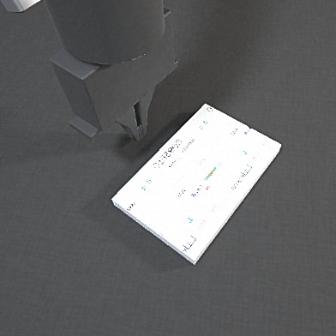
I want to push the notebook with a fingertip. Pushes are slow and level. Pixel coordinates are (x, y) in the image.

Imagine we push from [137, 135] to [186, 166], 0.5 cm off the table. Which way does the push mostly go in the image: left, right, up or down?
right

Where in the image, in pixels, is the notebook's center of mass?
[200, 174]

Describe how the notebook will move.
It slides along with almost no turn.
